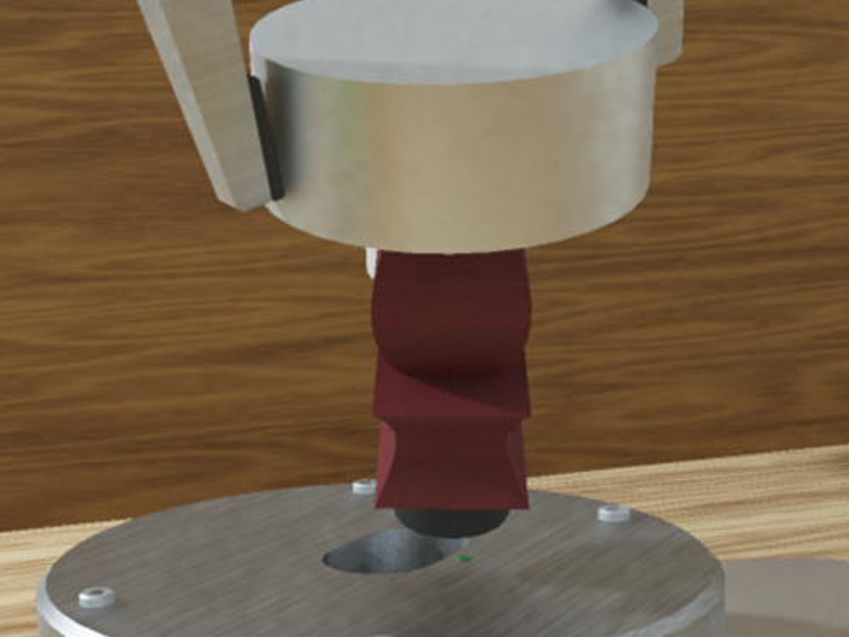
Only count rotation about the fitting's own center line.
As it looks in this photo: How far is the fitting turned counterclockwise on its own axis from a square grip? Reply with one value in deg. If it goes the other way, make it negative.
-31

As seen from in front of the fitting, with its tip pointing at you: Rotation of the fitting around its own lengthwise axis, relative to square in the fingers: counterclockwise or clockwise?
Counterclockwise

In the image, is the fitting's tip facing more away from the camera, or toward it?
Away

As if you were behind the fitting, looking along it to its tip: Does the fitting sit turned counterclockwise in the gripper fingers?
No
